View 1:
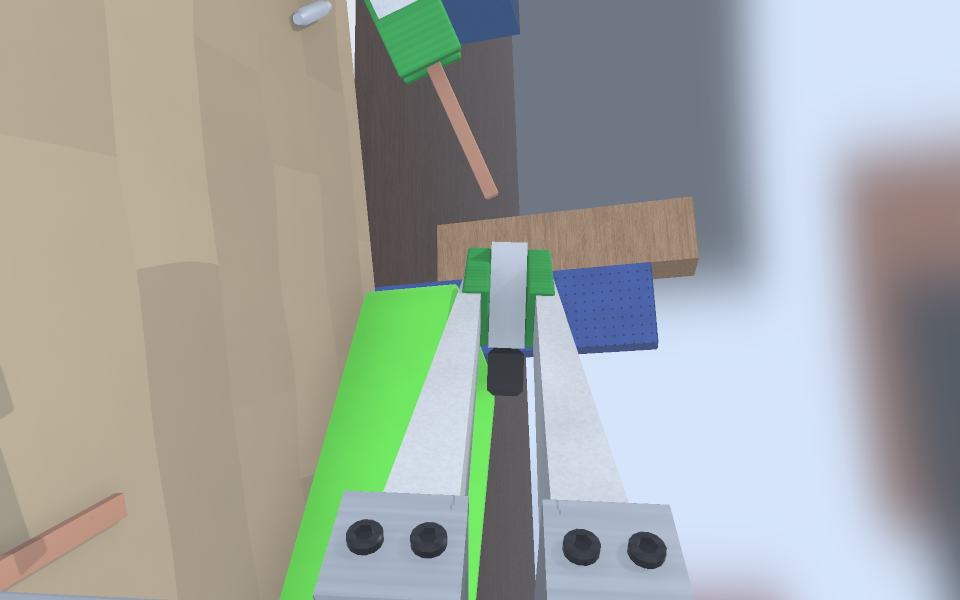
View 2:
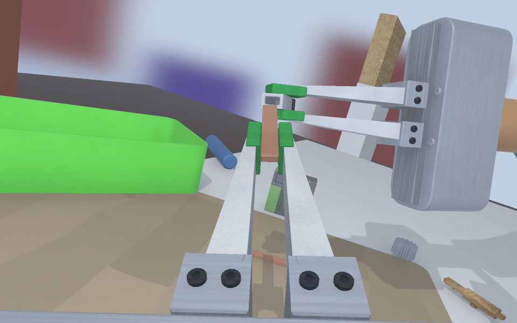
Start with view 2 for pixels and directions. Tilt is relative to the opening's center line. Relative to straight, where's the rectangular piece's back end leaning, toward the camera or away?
It's leaning toward the camera.
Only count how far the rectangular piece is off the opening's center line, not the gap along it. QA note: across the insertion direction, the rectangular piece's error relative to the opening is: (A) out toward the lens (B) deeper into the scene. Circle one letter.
A
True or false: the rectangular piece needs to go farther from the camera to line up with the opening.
True
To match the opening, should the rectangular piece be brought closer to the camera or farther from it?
Farther
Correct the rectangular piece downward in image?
No
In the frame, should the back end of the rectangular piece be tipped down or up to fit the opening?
up
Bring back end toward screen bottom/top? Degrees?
Toward screen top, 22°
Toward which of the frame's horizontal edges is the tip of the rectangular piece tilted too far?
Toward the top edge
